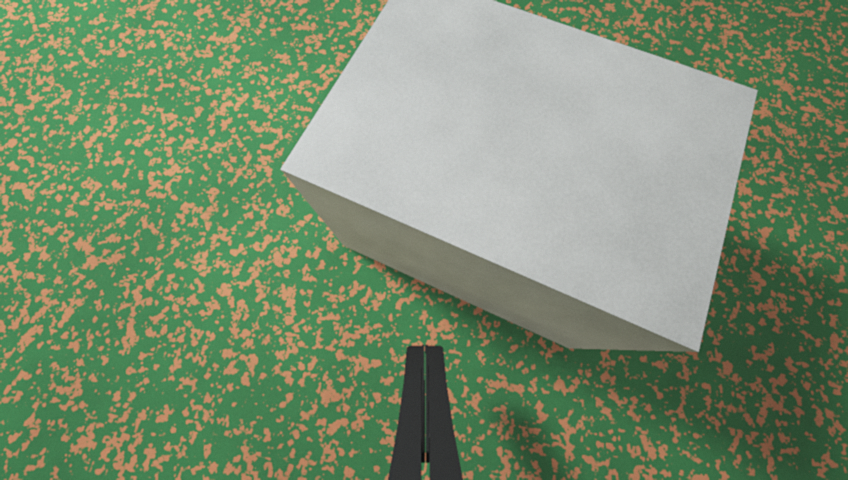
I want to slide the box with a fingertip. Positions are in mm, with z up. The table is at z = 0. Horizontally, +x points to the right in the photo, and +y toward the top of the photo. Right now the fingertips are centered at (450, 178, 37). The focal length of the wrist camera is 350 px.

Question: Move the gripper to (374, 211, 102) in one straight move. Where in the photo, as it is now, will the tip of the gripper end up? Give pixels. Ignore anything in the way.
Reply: (33, 177)

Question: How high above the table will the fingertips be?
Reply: 102 mm

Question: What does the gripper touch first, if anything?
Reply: Nothing

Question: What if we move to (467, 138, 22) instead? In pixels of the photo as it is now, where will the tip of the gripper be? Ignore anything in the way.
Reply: (471, 466)
